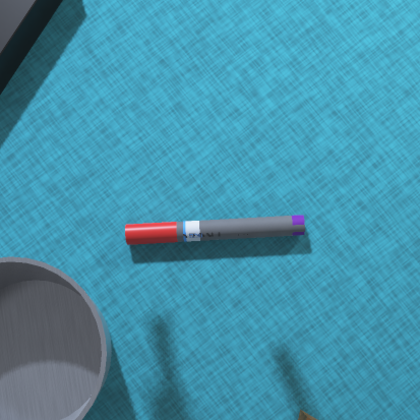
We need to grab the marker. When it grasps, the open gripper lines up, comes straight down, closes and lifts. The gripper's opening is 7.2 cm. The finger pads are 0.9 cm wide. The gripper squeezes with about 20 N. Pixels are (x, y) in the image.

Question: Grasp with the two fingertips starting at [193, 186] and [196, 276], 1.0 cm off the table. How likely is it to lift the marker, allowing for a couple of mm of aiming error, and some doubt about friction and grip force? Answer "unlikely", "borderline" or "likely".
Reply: borderline
